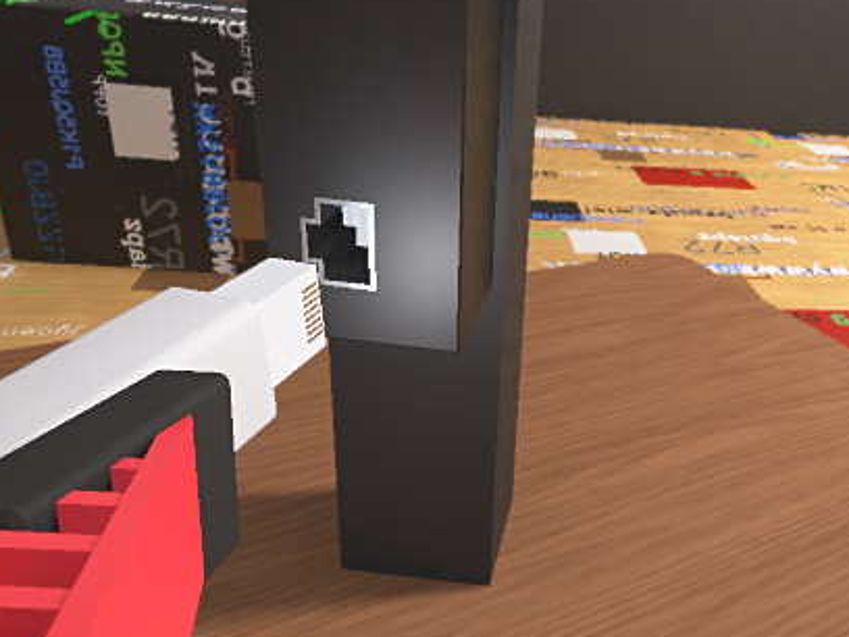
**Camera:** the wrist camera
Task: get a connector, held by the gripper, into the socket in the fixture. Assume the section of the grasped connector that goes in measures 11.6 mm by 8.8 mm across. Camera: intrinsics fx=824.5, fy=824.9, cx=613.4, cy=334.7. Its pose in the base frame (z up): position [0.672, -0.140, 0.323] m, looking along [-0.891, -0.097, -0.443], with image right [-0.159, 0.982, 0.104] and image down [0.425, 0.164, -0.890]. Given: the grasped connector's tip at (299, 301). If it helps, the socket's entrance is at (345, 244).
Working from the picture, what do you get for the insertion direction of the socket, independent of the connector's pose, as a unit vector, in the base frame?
[-0.99, -0.11, 0.00]

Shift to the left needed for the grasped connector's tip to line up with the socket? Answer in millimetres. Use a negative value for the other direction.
-1

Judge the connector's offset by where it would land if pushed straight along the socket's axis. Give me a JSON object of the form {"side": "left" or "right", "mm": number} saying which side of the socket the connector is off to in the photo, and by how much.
{"side": "left", "mm": 1}

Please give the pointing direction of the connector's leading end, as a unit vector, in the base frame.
[-1.00, 0.09, 0.04]

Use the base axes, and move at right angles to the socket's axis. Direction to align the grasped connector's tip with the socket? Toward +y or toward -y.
+y

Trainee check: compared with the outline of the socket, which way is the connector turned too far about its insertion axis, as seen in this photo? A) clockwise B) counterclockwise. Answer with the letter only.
B

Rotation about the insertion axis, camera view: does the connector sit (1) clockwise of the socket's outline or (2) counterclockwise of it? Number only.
2

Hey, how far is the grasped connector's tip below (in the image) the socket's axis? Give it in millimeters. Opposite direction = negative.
3

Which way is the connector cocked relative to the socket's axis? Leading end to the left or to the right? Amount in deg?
11.5° right

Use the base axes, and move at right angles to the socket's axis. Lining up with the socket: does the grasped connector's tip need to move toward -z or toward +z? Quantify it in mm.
3 mm +z
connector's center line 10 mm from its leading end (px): (251, 334)
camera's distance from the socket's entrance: 12.8 cm
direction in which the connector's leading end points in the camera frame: [0.25, -0.44, 0.86]
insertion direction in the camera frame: [0.05, -0.44, 0.90]
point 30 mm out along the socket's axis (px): (254, 335)
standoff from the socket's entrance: 15 mm
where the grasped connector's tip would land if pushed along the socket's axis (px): (339, 261)
